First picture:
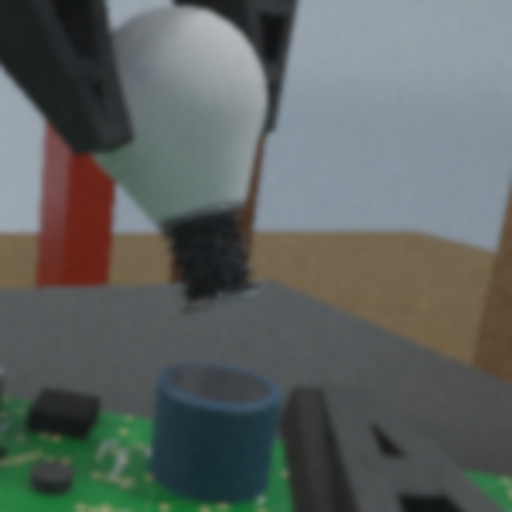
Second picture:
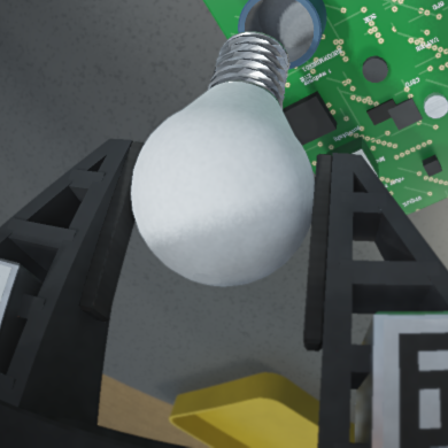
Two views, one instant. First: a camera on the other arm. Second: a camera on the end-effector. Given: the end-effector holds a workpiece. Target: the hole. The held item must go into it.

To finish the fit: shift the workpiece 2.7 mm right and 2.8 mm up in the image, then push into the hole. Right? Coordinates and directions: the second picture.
Not yet. Tilt the workpiece's tail end 24 degrees up in the image, pivoting on its leading end. Then make that move, and push it straight in.
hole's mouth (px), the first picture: (219, 383)
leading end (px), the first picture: (222, 302)
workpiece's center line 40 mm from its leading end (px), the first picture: (155, 45)
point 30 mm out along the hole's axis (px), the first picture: (244, 182)
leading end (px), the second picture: (255, 57)
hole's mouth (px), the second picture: (278, 30)
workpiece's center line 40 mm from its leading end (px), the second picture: (212, 249)
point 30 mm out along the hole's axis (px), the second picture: (243, 74)
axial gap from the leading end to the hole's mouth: 11.5 mm
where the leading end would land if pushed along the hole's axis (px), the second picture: (267, 42)
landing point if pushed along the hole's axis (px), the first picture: (213, 374)

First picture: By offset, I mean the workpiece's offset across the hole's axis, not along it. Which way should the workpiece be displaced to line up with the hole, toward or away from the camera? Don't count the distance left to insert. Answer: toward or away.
toward

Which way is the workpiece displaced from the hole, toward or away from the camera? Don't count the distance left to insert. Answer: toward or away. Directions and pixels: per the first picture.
away

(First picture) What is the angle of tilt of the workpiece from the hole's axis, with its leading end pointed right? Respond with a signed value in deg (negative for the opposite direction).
21

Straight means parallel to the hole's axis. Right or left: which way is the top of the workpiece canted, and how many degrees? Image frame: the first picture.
Left, 21 degrees
